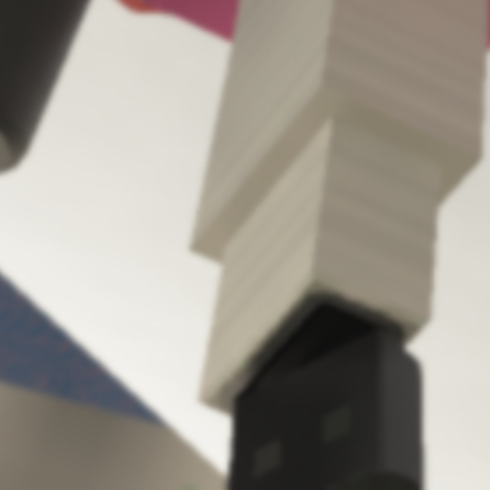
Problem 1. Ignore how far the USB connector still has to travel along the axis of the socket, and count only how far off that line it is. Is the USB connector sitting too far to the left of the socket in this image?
No
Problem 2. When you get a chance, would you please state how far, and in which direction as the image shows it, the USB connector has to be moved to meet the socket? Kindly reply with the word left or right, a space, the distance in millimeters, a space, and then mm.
left 1 mm
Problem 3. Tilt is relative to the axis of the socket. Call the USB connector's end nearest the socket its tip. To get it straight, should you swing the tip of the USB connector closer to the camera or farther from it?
closer
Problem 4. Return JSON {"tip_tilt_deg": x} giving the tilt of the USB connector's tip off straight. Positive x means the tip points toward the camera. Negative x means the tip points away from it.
{"tip_tilt_deg": -3}
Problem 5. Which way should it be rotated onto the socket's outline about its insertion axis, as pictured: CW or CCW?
CCW
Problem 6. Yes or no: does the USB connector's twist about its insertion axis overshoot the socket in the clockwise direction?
Yes
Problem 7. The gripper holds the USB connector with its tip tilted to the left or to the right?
The tip is tilted to the left.
